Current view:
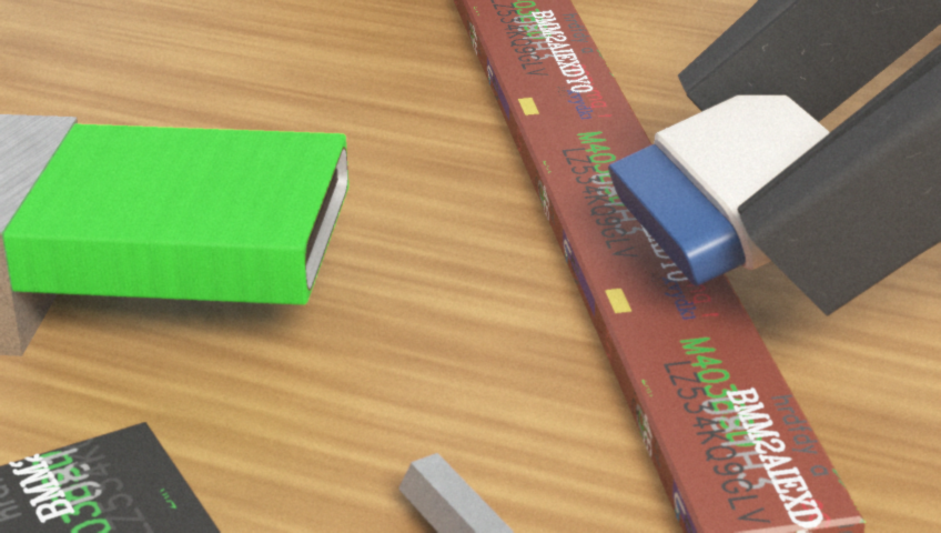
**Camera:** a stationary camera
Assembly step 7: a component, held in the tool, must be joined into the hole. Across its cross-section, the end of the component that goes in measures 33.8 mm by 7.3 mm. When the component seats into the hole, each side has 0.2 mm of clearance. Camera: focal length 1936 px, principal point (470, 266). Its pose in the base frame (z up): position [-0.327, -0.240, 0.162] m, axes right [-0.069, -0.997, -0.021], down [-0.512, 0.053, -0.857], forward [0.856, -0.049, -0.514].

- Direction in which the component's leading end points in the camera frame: [-0.90, 0.42, -0.09]
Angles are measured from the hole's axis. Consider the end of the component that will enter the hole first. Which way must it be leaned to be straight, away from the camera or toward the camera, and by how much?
Away from the camera, 13°
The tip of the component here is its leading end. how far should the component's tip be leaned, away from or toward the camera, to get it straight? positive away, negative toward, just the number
+13°
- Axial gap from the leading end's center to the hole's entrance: 4.95 cm
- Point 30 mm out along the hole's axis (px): (521, 223)
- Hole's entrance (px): (327, 215)
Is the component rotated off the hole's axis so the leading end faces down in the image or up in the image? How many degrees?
27 degrees down
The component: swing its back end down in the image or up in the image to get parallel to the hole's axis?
Down
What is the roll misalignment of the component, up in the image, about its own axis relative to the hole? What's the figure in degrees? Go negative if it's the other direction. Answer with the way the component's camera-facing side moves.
0
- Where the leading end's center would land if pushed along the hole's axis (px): (326, 210)
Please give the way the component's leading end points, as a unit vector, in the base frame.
[-0.23, 0.93, -0.30]
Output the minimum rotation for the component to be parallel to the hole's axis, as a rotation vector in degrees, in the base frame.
[18, -3, -24]
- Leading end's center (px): (649, 223)
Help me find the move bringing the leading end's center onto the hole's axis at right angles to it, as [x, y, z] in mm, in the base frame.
[0.5, -0.1, -1.2]
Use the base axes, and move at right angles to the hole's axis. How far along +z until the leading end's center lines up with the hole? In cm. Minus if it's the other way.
-0.12
